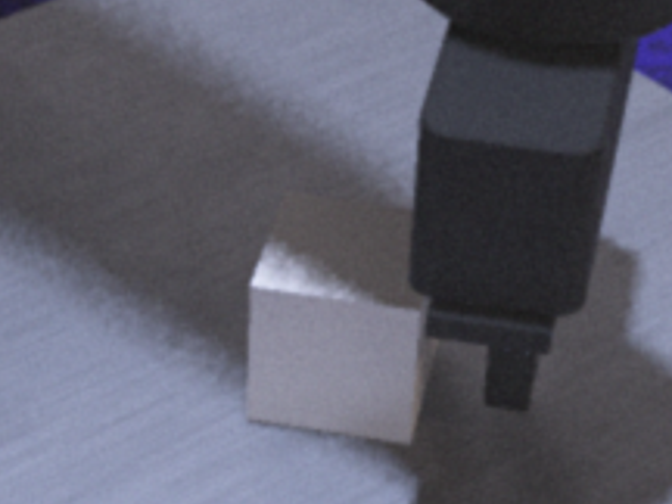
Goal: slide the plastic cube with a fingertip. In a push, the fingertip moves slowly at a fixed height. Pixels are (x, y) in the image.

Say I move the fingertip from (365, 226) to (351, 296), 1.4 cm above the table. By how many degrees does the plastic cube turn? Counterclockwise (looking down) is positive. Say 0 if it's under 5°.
0
